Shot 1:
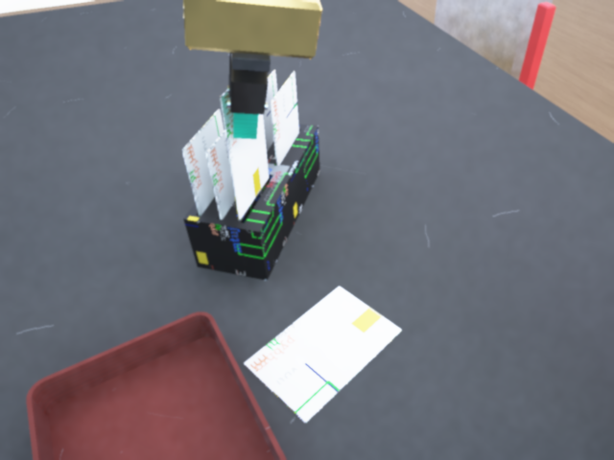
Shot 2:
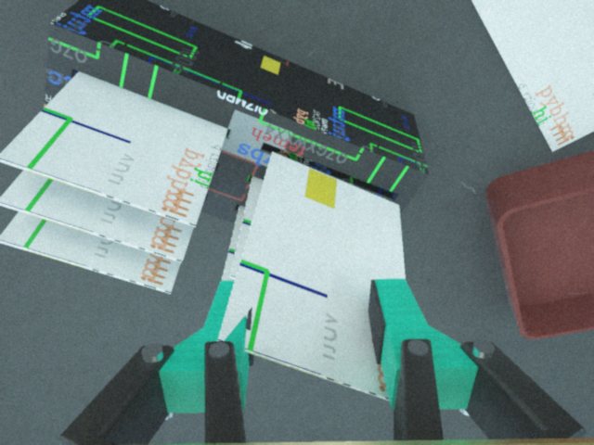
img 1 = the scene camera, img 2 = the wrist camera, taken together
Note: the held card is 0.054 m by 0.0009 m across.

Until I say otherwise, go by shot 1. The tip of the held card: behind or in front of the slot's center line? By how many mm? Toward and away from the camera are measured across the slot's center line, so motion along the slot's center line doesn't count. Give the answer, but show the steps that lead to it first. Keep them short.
Shot 1: leading end at (254, 197), slot at (257, 197)
Shot 2: leading end at (336, 179), slot at (331, 173)
Let g be the gap along the axis, d the offset away from shot 1's camera, and s the offset to the right in shot 1
s ≈ -2.0 mm
In shot 1 it looks 0.1 mm out along the axis: 0.8 g + 0.6 d = 0.1
In shot 2 it looks 2.1 mm across the axis (right is positive): -1.0 d - 0.04 s = 2.1
Solving: g = 1.6 mm, d = -2.0 mm
=> in front, 2.0 mm
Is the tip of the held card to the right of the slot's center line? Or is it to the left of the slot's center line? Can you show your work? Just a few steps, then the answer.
Leading end at (254, 197), slot at (257, 197)
Gap along the axis ≈ 1.6 mm
Pushed straight in, it lands at (254, 199)
Its miss has a component of 2.8 px to the left
Scale that way ≈ 1.41 px/mm
Offset = 2.8 / 1.41 = 2.0 mm
=> left
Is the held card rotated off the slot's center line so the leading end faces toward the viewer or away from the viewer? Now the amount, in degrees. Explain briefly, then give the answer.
Leading end at (254, 197)
30 mm back along its center line: (250, 160)
If it were straight, that would be at (249, 161)
The difference has a component of 1.2 px away from the viewer
At about 0.82 px/mm, that's 1.2 / 0.82 = 1.5 mm
Its tail end leans asin(1.5 / 30) = 3° that way, so its leading end points toward the viewer
=> toward, 3°
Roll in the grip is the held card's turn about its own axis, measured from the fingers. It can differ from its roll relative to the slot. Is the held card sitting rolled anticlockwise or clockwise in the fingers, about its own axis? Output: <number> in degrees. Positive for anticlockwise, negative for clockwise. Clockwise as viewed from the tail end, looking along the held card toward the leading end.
-23
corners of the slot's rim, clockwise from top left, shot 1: (268, 174), (272, 175), (244, 222), (240, 222)
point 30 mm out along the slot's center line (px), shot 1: (252, 161)
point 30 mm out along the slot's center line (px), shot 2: (330, 224)
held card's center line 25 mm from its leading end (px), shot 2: (333, 220)
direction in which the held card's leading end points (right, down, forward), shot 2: [0.11, -0.64, 0.76]
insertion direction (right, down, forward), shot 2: [0.06, -0.66, 0.75]
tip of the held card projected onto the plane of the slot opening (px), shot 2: (336, 177)
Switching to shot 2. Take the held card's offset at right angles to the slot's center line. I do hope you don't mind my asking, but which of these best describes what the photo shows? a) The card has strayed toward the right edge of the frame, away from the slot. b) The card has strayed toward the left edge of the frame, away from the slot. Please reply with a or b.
a
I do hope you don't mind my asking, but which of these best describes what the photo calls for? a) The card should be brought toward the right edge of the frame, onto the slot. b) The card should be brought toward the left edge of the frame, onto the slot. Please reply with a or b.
b
